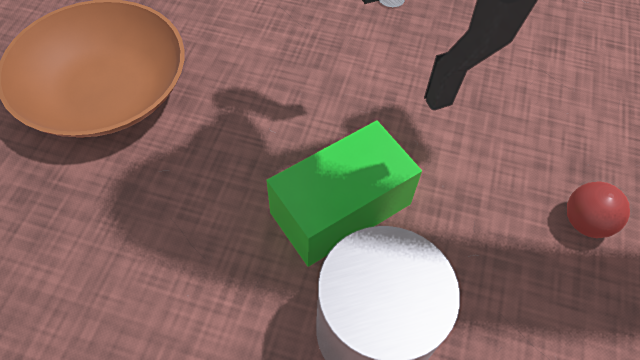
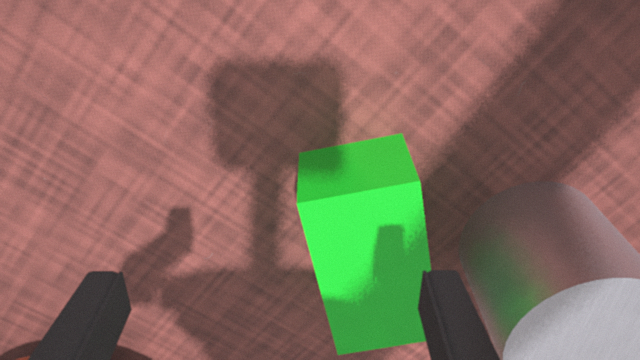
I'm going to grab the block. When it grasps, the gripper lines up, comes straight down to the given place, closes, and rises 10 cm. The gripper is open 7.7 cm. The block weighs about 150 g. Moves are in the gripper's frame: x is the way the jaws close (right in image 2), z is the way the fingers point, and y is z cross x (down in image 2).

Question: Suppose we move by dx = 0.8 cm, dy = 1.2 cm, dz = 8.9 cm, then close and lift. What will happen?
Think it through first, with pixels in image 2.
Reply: Open fingertips: [217, 169] and [396, 169]
Their height above the table: 1.2 cm
Way in: a finger hits the block at [412, 192].
Answer: A finger hits the block on the way in.
